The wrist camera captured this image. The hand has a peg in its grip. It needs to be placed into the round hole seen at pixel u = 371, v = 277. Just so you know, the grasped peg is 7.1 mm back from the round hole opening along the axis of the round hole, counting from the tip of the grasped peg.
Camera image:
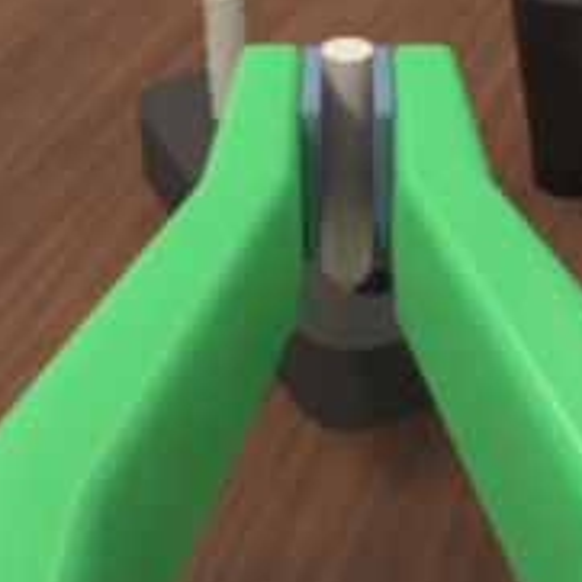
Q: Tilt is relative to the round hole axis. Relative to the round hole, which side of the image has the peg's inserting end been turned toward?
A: Left

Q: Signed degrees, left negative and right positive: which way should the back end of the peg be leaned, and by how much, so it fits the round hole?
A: -2°

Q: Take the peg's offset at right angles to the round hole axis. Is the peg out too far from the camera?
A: No

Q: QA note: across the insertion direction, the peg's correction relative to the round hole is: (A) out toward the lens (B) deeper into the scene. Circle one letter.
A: B

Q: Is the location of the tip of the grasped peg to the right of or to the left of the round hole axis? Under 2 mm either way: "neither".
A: Left

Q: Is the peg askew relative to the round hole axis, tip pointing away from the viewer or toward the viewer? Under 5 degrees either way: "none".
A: none

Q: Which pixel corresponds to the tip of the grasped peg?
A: x=347, y=290

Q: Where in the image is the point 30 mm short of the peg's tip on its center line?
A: x=347, y=70

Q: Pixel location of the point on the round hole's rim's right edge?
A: x=395, y=277

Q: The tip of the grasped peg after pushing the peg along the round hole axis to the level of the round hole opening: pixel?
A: x=348, y=337
